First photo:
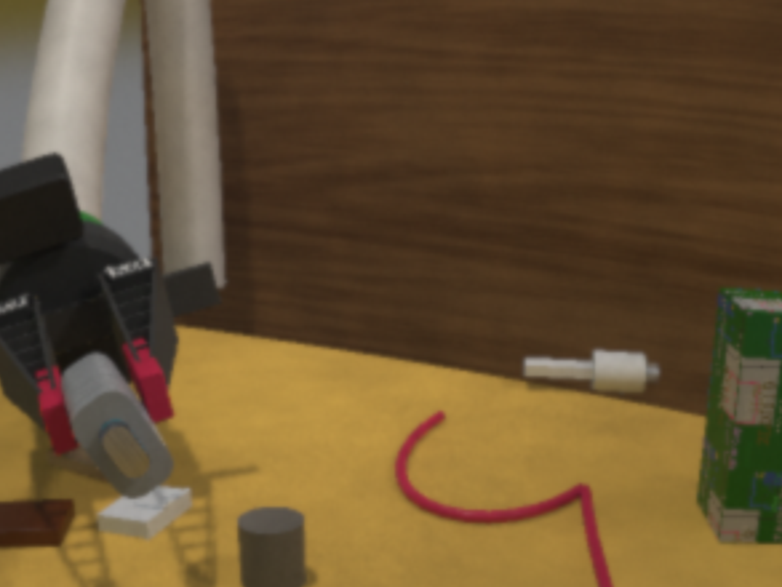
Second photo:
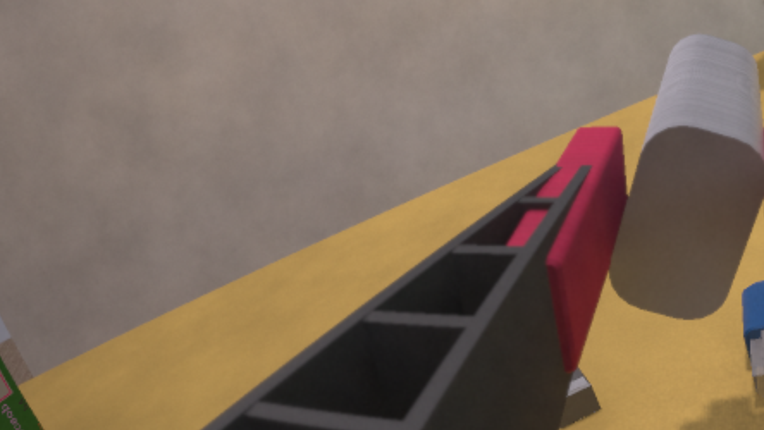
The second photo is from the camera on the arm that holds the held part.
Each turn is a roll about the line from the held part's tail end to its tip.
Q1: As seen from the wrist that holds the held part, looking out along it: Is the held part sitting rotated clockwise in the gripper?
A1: Yes
